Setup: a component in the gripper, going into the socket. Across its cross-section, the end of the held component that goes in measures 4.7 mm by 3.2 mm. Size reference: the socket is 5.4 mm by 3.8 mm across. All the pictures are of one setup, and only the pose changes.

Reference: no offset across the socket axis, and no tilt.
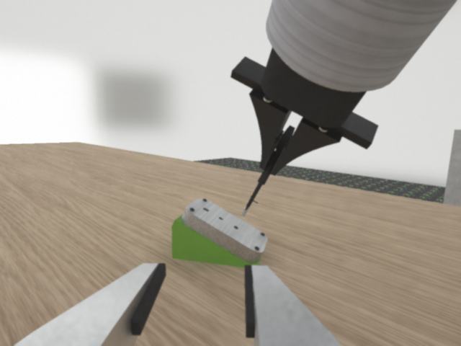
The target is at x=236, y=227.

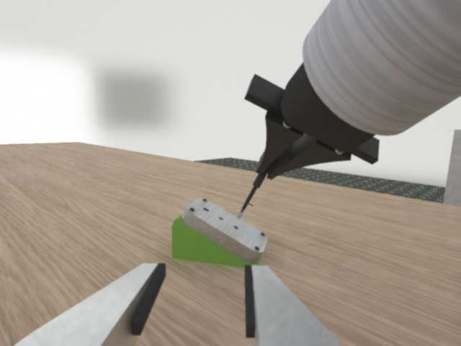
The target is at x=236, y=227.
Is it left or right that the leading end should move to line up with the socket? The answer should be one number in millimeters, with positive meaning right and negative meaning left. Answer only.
2
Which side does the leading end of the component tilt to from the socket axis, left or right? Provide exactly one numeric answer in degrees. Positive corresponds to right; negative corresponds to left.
0
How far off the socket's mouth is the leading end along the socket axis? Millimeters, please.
7 mm

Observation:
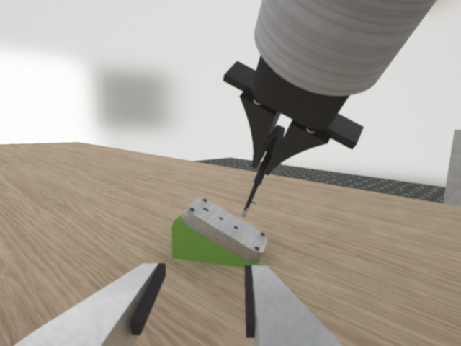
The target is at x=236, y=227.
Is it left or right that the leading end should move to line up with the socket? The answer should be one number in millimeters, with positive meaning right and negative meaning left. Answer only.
-1
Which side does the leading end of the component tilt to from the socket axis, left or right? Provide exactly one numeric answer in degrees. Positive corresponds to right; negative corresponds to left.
6
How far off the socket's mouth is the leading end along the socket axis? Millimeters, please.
9 mm

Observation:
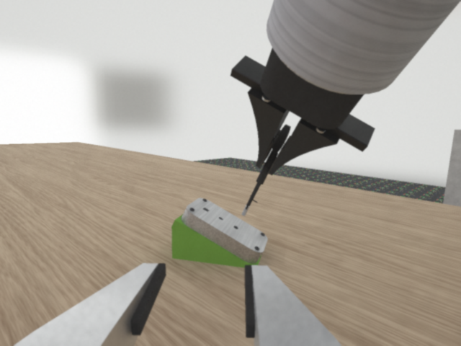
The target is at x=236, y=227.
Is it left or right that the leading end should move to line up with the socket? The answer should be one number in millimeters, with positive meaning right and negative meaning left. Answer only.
0
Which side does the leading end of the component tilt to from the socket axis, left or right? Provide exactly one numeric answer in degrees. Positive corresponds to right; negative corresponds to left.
2
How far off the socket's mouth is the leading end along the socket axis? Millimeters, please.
11 mm

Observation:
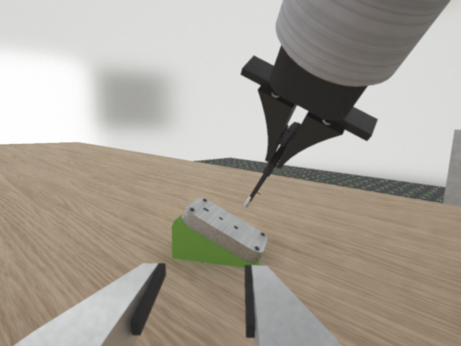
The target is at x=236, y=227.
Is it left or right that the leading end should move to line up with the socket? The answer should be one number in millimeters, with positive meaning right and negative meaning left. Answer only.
2
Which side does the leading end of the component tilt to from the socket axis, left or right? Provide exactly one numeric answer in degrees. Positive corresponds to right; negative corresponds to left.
-4
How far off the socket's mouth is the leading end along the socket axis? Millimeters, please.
17 mm

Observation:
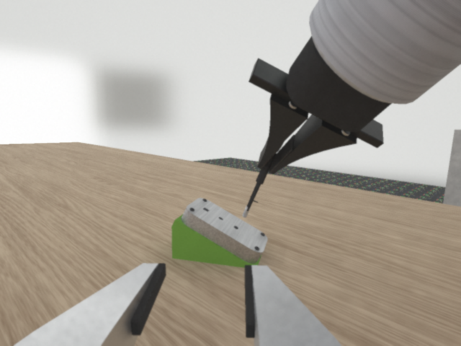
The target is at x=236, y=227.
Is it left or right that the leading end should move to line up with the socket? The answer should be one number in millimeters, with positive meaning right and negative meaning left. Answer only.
-1
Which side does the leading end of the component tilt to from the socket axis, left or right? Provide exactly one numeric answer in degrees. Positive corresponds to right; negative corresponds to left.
5
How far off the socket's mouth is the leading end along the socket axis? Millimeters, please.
12 mm

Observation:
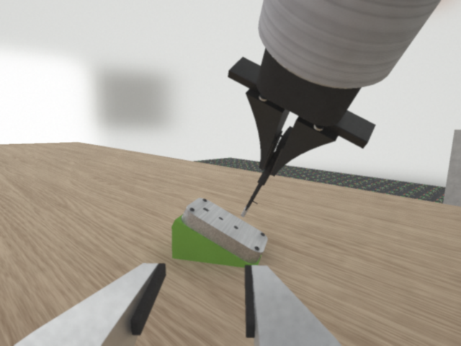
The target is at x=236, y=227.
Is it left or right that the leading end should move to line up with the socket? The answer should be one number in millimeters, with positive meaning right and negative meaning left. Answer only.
0
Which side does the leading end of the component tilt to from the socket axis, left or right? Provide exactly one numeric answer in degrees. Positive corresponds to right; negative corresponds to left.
0
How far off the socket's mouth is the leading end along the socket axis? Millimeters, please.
12 mm

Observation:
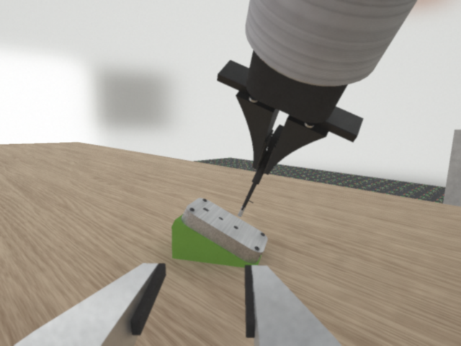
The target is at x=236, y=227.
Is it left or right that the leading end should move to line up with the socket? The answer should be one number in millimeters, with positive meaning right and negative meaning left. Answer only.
2
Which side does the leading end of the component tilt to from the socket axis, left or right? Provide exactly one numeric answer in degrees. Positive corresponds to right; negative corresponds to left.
3
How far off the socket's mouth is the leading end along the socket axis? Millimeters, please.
9 mm
